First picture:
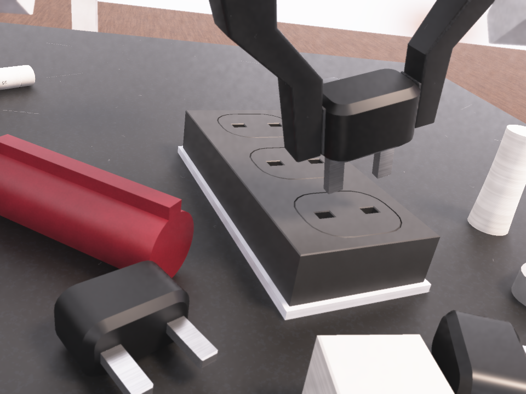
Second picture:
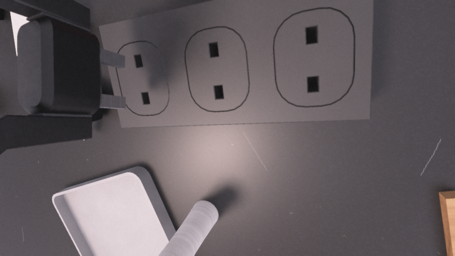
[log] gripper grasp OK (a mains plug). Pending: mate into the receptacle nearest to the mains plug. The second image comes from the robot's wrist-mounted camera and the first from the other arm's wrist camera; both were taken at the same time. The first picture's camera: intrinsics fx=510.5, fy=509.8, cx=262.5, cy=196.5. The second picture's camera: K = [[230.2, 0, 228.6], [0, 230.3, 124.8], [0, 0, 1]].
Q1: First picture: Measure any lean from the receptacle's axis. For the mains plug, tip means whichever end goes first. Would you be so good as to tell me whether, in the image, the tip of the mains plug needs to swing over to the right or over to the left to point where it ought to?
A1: It needs to swing 7° over to the left.
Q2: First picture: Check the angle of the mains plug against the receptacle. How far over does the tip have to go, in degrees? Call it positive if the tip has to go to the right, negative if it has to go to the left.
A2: -7°
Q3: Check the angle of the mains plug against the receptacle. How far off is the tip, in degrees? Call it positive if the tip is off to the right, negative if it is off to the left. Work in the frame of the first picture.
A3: +7°
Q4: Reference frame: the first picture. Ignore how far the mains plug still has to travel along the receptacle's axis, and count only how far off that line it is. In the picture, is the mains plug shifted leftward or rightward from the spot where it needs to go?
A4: It's shifted rightward.
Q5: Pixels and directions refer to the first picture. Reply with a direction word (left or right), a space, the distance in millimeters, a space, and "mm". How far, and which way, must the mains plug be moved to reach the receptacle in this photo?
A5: left 1 mm
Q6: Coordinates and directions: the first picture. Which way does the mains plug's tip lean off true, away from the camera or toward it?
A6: Away
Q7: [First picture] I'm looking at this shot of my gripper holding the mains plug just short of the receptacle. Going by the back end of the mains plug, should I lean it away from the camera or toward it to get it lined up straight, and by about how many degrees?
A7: Away from the camera, 14°
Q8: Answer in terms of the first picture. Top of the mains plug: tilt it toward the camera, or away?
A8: Away
